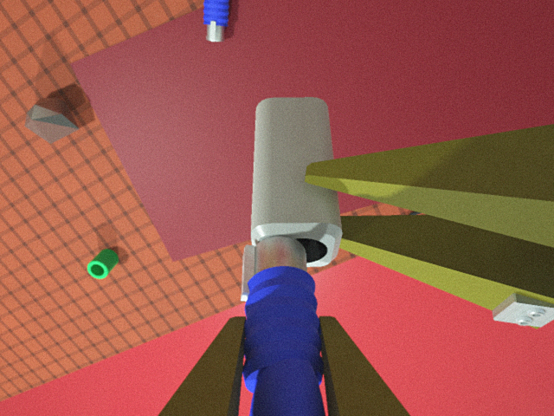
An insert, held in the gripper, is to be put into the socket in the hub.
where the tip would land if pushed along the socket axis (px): [278, 248]
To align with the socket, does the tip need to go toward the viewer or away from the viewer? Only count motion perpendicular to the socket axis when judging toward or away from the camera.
away
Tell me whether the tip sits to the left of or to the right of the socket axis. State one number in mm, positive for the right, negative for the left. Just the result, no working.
-6.9
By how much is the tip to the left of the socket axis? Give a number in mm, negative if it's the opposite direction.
6.9
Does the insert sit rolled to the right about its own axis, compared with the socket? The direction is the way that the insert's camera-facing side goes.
yes
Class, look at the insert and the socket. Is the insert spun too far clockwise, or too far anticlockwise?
clockwise
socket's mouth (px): [301, 251]
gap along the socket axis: 1.4 mm
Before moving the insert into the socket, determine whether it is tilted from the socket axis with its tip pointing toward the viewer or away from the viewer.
away
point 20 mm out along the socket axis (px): [303, 314]
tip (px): [278, 252]
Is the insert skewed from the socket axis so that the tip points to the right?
no
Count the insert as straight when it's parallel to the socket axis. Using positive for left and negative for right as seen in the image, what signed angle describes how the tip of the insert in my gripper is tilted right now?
2°
